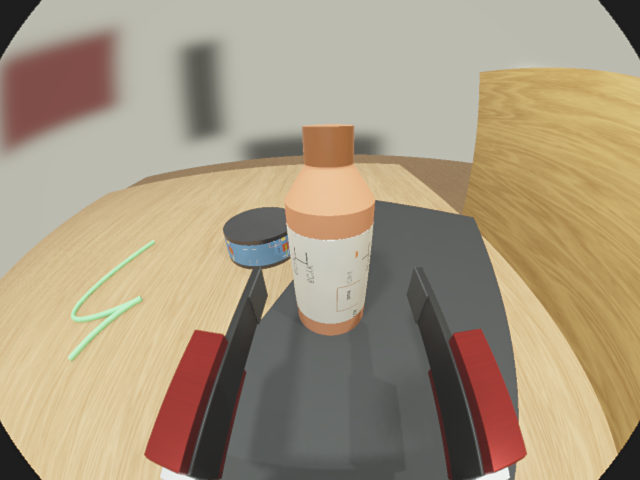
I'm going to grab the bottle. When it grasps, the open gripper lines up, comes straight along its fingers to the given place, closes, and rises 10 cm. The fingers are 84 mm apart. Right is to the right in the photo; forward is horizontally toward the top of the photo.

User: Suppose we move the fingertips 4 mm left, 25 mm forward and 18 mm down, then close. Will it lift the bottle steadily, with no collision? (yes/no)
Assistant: yes

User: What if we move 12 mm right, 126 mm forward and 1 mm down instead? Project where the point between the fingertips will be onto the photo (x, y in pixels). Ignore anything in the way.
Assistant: (340, 200)

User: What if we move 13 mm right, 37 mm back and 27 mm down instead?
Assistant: (365, 364)
